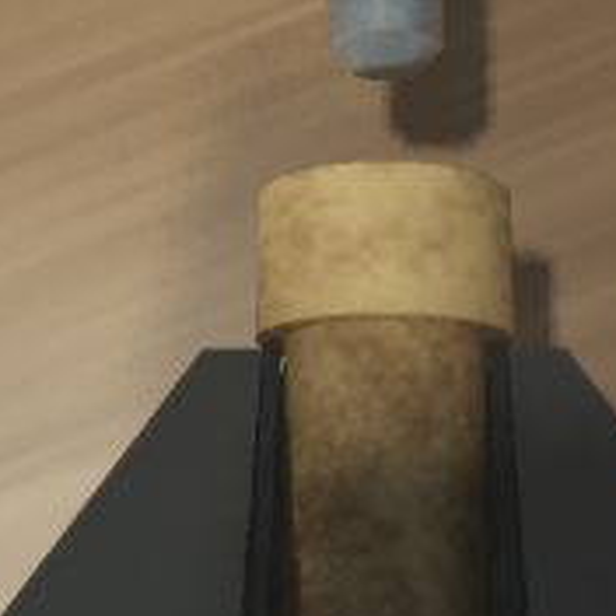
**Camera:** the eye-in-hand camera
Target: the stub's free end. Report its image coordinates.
(384, 72)
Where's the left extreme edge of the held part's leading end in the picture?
(259, 194)
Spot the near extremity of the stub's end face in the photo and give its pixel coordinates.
(384, 64)
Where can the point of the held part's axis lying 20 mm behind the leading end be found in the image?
(385, 501)
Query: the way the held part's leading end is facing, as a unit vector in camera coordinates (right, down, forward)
[0.00, -0.94, 0.34]
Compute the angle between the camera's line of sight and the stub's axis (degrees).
75.6°
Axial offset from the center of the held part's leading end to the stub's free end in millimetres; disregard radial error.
8.9 mm
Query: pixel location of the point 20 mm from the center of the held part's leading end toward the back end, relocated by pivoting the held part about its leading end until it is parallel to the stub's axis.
(384, 504)
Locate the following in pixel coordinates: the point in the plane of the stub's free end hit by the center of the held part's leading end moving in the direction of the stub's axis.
(385, 64)
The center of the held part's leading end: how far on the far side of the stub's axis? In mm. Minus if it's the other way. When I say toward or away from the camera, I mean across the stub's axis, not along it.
-2.3
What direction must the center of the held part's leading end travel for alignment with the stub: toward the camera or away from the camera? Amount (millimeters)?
Away, 2.3 mm
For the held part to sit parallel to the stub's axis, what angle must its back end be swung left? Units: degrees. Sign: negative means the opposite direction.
0.0
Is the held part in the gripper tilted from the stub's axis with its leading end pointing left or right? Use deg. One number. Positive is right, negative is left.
0.0
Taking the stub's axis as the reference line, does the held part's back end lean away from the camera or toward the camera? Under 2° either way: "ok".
Toward
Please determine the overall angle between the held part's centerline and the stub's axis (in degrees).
4.8°
